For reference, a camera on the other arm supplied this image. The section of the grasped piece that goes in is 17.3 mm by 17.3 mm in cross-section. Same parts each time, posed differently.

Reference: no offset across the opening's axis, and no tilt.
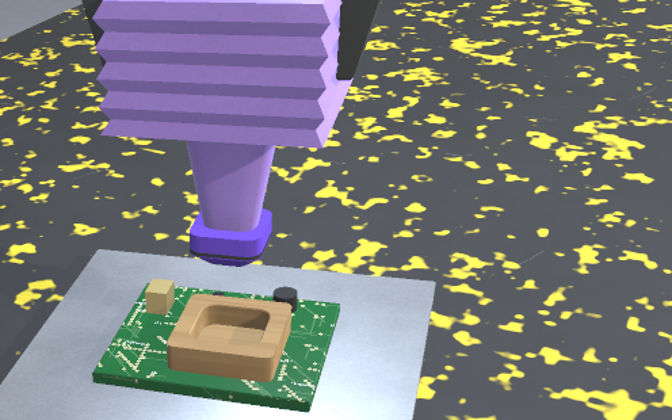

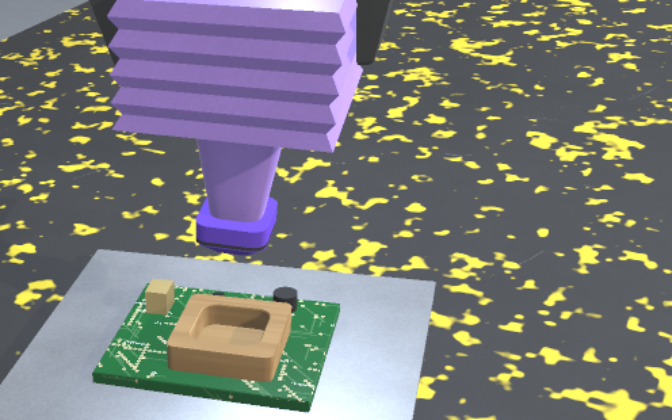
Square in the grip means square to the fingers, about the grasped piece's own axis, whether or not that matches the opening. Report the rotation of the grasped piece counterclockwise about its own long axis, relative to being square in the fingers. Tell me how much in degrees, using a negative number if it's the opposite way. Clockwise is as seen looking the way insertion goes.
0
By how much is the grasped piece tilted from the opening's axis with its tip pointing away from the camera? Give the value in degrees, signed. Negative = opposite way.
4
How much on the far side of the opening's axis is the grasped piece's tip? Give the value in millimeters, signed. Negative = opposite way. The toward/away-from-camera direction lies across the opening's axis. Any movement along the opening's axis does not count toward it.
4.9
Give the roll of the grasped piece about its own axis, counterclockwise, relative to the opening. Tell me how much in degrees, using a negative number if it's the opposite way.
0
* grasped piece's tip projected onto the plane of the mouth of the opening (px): (235, 314)

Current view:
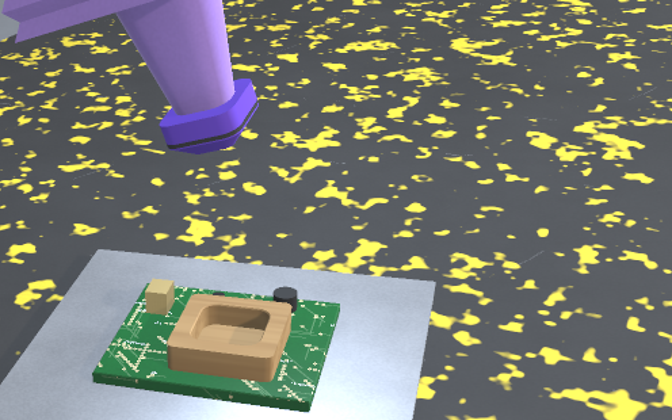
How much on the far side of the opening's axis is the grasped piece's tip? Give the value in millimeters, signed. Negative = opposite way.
-11.4
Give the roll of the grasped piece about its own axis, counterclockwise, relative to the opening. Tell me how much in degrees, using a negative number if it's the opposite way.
-6
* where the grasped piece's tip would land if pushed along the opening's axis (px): (219, 348)

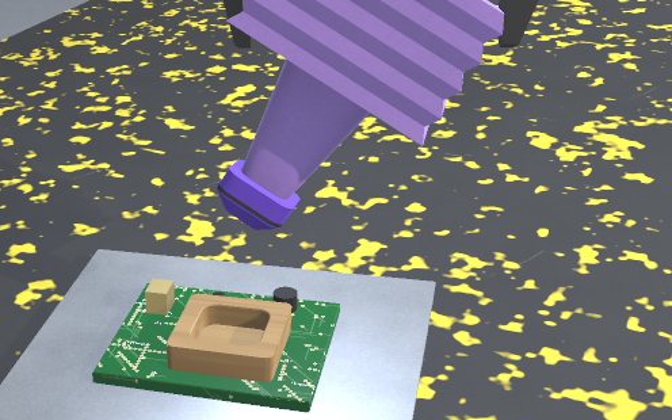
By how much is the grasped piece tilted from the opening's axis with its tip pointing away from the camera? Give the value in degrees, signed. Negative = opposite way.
-7
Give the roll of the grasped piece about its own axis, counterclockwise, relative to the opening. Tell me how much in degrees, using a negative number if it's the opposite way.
-3
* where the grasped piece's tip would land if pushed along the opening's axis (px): (242, 323)

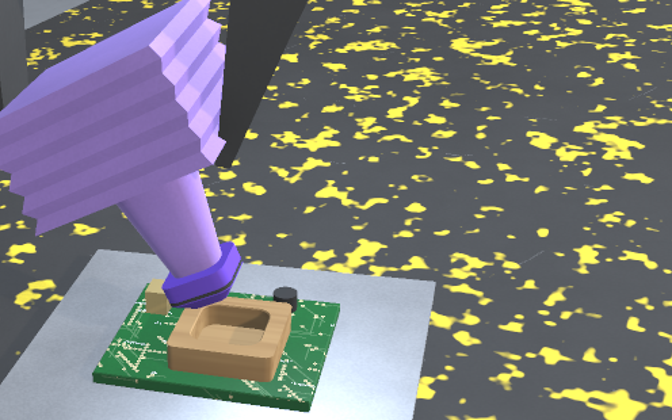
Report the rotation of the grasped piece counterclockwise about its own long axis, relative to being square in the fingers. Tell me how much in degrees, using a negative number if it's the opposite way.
-1
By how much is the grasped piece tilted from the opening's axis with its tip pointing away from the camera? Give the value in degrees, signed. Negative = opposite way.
-6
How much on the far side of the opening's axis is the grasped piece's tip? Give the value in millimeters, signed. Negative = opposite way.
1.5
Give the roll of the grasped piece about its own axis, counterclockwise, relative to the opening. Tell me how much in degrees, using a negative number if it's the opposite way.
1
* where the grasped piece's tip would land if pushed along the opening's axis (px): (213, 321)

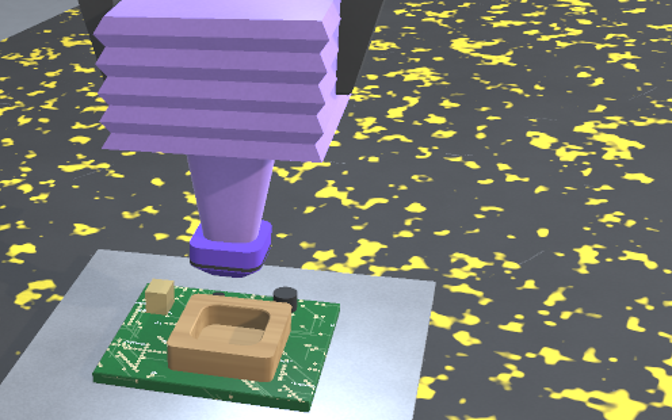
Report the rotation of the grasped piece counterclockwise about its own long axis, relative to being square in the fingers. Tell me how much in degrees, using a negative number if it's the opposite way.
0
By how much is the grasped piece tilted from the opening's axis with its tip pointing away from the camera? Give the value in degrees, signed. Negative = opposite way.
0
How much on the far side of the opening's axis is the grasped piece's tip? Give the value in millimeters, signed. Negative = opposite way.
-0.1
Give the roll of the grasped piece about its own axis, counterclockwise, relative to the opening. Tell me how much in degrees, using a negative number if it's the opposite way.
0
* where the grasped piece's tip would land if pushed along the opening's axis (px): (230, 324)

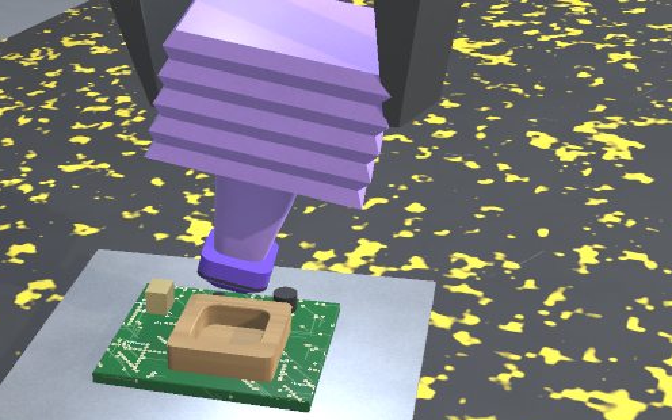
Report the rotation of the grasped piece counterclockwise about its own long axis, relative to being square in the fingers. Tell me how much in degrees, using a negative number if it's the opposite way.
29
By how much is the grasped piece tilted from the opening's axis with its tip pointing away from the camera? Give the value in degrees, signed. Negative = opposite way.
3
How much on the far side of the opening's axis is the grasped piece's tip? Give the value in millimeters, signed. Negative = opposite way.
2.3
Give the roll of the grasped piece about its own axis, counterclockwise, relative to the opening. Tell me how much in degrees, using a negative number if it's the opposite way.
3
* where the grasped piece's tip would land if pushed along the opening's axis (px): (232, 319)
